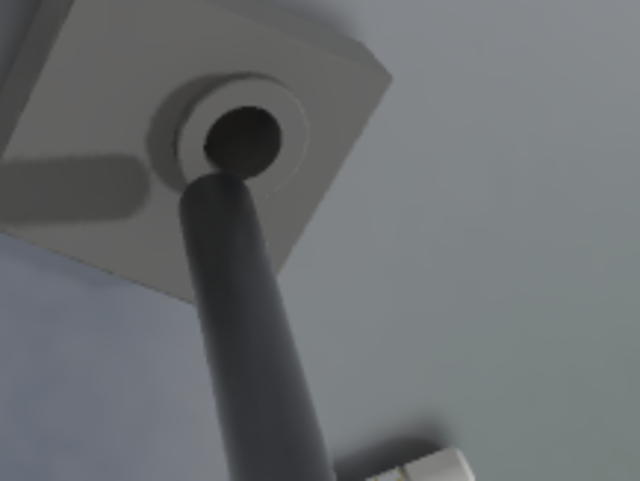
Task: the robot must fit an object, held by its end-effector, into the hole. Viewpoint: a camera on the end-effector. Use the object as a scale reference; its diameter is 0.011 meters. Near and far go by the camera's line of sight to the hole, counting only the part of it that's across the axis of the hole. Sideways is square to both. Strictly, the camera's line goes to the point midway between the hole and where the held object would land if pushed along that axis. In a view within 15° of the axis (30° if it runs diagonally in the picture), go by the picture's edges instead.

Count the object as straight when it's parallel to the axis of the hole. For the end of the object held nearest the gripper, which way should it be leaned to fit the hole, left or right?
right

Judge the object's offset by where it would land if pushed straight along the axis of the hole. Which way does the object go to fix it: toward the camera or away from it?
Toward the camera, 4.0 mm.

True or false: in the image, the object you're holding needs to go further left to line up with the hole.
False
